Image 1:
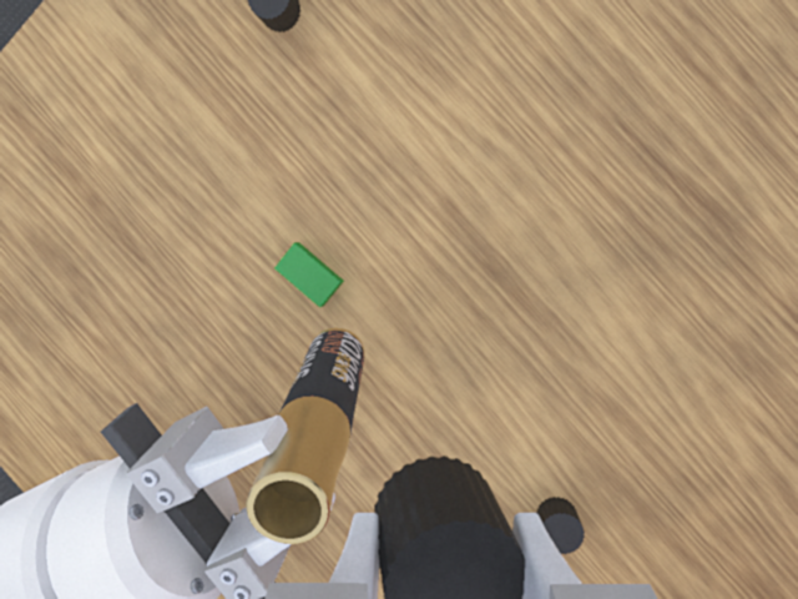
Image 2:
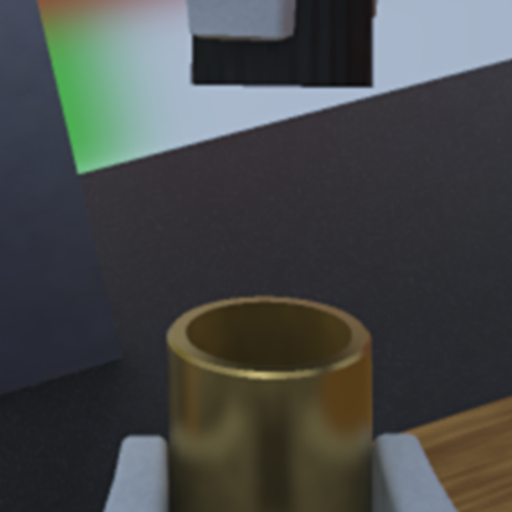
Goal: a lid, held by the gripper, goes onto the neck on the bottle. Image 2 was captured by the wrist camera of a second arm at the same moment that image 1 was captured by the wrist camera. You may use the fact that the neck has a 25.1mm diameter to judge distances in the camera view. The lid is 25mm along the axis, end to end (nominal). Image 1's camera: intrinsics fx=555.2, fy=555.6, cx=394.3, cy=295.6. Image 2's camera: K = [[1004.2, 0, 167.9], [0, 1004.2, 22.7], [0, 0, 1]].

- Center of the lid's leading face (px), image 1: [433, 510]
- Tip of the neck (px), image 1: [287, 509]
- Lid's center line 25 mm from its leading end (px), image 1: [456, 584]
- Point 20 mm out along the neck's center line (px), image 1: [272, 558]
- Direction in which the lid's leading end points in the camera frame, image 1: [-0.12, -0.23, 0.97]
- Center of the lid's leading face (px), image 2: [280, 86]
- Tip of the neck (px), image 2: [268, 331]
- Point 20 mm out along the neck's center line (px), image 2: [266, 172]
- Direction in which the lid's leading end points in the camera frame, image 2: [-0.02, 1.00, -0.06]
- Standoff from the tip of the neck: 24 mm
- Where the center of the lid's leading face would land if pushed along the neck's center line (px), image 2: [282, 226]
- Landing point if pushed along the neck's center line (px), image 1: [429, 457]
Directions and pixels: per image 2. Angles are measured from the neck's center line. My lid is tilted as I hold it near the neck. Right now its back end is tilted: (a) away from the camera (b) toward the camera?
a
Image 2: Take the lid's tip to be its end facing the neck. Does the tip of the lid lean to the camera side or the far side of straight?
It leans to the camera side, by 8°.
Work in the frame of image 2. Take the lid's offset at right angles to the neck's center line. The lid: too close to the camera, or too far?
Too far
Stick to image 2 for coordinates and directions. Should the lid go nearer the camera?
Yes
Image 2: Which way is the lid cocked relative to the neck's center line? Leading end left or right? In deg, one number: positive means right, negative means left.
-1
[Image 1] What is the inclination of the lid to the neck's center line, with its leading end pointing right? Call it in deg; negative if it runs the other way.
-7
